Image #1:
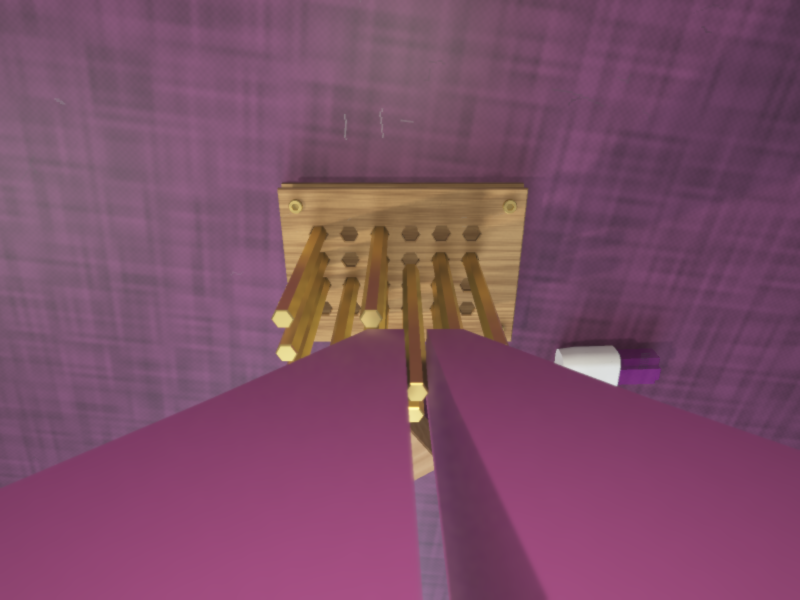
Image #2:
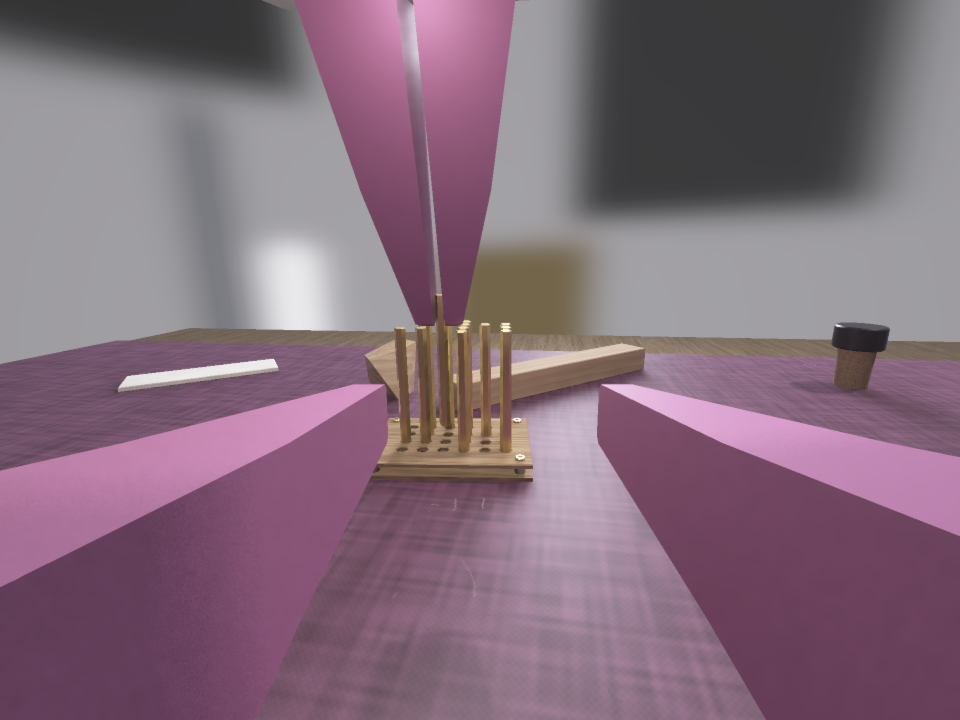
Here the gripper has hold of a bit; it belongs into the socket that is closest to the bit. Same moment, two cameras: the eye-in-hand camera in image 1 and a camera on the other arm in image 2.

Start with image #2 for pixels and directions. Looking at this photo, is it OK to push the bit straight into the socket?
Yes. It's lined up and straight, so push it straight in.
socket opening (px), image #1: (410, 260)
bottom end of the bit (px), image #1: (410, 270)
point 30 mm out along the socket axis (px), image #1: (412, 299)
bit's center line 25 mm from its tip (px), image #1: (412, 306)
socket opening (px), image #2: (445, 441)
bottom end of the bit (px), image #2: (445, 424)
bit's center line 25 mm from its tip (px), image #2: (443, 376)
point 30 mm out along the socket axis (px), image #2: (443, 384)
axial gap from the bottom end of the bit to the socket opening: 9.0 mm
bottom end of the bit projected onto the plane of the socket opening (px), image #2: (445, 441)
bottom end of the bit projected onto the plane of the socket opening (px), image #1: (410, 259)
